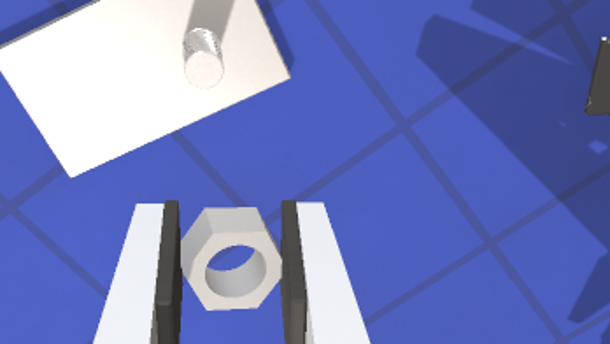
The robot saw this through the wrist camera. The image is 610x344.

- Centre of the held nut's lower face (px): [226, 245]
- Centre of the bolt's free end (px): [204, 70]
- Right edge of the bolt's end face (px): [223, 68]
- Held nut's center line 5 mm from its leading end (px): [232, 260]
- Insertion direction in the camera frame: [-0.11, -0.61, 0.79]
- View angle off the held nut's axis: 35°
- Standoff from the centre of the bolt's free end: 81 mm
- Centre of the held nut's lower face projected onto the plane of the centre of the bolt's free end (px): [205, 66]
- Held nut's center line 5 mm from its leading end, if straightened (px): [228, 260]
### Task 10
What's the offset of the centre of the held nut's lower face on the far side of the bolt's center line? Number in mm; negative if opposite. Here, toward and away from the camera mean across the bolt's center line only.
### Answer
-1
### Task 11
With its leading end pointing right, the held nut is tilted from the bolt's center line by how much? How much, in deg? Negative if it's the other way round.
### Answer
-8
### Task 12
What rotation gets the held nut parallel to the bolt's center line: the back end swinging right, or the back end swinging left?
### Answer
Left
